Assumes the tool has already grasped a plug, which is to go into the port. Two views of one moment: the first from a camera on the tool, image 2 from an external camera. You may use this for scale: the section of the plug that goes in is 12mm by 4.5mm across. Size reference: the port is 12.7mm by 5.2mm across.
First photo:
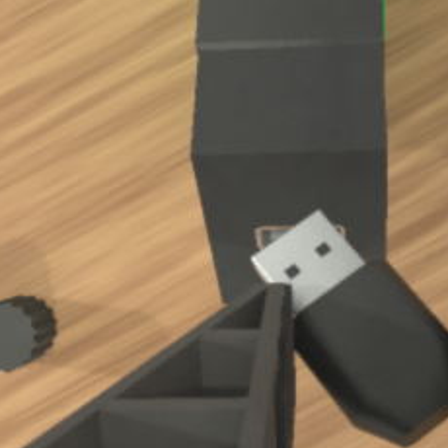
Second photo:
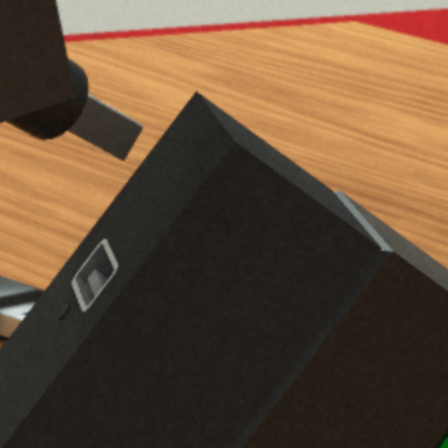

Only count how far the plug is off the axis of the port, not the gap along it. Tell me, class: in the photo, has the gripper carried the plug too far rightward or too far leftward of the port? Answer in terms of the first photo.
It has carried it too far leftward.
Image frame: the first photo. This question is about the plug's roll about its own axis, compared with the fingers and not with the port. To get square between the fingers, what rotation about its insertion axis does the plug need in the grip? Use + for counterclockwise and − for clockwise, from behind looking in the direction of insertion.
-8°
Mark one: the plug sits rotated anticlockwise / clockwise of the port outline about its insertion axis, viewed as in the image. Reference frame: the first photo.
anticlockwise
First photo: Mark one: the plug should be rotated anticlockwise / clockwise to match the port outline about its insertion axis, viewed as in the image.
clockwise
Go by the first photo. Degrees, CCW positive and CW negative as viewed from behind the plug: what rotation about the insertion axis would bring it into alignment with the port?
-8°
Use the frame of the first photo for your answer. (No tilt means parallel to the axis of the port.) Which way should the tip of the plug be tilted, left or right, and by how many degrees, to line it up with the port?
Right, 35 degrees
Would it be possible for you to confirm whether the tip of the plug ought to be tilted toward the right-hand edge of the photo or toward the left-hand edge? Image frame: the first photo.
It ought to be tilted toward the right-hand edge.
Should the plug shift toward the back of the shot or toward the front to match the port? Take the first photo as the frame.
Toward the back
